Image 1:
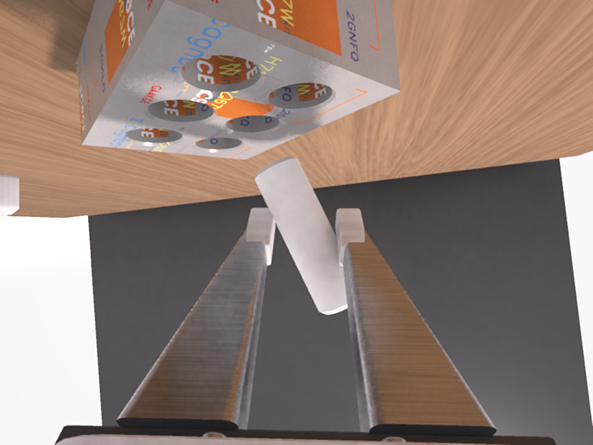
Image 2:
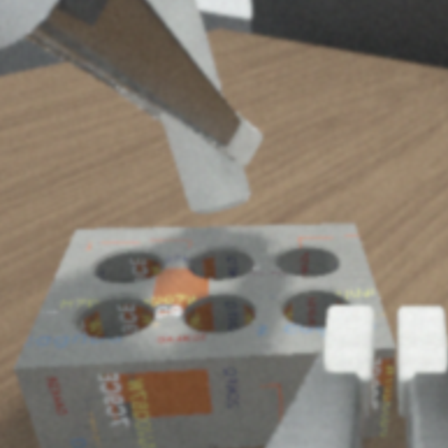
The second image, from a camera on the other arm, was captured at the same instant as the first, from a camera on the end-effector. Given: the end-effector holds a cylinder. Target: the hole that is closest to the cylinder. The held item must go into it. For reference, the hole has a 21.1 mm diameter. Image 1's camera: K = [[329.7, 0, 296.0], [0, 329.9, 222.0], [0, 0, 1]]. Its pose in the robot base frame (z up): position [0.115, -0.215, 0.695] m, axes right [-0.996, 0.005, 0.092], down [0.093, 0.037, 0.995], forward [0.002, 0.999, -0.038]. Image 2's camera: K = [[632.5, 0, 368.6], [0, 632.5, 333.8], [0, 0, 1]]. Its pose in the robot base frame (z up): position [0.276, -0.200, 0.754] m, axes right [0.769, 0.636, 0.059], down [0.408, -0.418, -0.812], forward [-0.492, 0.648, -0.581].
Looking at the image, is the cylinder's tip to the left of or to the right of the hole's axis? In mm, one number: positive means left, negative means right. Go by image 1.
-7
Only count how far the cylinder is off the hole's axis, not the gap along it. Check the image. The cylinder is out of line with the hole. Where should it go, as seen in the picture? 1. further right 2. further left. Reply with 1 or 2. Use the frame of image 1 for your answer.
2
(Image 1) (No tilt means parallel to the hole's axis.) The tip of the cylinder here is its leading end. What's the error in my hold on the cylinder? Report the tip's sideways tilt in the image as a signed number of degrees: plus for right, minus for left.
-21°
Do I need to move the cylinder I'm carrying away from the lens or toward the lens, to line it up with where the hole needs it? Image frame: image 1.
I need to move it toward the lens.
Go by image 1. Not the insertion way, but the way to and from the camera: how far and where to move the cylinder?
7 mm closer to the camera
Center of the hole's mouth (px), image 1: [253, 126]
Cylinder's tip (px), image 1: [274, 165]
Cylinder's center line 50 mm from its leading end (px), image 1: [328, 275]
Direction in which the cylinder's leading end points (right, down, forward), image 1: [-0.44, -0.90, 0.02]
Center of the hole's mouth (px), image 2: [221, 262]
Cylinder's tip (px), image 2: [222, 206]
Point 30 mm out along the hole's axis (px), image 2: [213, 173]
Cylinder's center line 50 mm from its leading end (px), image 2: [172, 40]
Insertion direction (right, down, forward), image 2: [-0.06, 0.81, 0.58]
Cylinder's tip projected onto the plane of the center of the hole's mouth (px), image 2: [225, 247]
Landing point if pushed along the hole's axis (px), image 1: [271, 130]
